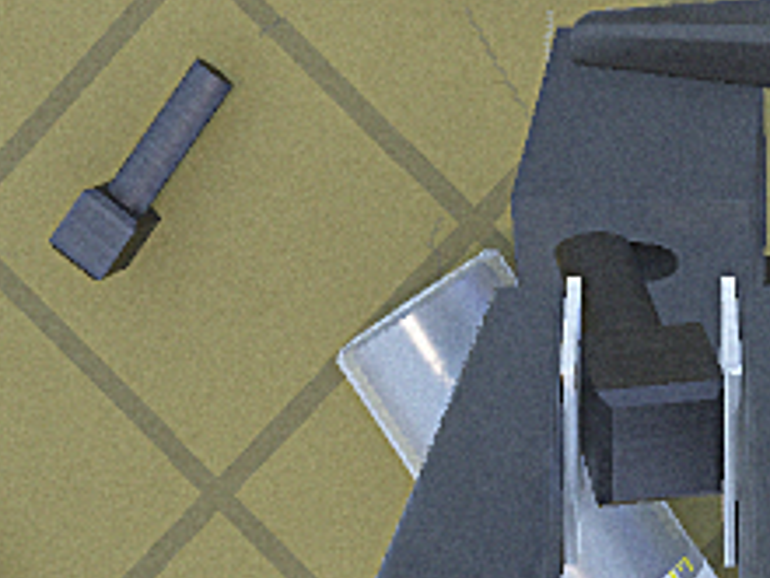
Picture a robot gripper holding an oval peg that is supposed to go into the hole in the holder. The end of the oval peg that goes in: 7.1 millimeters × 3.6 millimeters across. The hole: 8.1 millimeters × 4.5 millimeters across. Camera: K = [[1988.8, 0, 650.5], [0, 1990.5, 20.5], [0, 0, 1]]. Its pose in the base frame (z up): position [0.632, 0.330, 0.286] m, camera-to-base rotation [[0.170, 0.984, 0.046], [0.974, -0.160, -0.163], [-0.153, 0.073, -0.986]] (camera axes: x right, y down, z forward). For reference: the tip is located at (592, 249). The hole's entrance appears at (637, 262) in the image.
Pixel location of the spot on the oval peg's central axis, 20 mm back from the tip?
(629, 351)

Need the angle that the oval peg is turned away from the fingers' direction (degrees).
11

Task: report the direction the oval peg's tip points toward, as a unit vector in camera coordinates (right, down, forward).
[-0.18, -0.31, 0.93]

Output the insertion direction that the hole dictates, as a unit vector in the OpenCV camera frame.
[0.08, -0.44, 0.90]

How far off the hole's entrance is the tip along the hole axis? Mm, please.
7 mm

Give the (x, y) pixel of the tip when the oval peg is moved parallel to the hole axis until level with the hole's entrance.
(599, 211)

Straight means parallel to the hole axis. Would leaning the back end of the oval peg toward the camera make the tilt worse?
Yes

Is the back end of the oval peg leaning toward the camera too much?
Yes

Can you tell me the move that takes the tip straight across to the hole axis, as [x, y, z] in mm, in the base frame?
[5.7, 2.3, -2.3]

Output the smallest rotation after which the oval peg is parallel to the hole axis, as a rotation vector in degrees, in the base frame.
[15, 4, -6]

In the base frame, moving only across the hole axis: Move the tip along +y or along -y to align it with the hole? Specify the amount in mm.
2 mm +y

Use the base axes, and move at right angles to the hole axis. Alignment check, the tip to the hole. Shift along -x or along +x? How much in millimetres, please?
6 mm +x

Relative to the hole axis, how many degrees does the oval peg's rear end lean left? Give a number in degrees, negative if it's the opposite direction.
-13

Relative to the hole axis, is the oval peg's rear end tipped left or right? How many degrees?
13 degrees right

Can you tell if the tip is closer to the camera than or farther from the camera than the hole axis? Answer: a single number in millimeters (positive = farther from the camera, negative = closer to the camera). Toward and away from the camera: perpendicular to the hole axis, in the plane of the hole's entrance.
-5

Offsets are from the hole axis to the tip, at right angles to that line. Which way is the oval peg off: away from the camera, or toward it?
toward

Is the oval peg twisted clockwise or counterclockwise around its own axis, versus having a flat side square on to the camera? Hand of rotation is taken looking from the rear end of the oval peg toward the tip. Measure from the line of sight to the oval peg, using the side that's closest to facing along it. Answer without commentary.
Clockwise

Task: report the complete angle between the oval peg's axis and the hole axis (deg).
17
